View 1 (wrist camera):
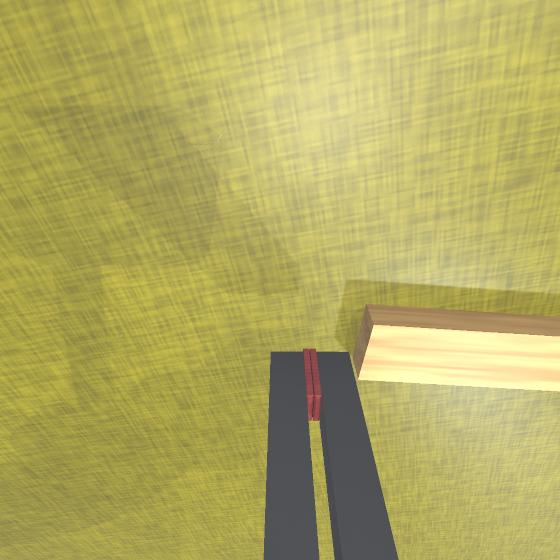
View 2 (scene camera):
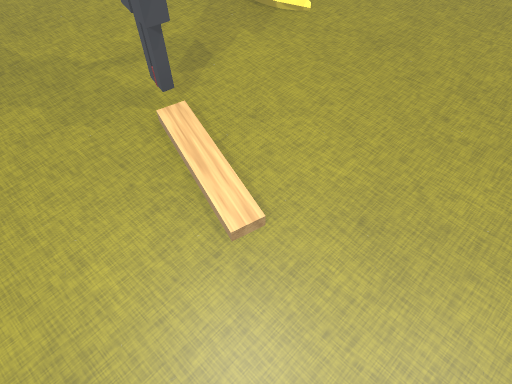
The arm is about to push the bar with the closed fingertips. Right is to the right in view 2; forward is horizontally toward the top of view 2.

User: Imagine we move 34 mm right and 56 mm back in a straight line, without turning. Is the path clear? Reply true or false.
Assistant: true
